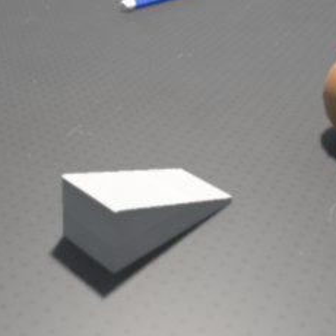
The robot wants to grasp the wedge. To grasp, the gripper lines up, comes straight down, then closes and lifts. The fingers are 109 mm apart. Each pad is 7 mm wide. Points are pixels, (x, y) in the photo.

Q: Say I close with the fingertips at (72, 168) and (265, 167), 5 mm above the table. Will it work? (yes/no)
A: no
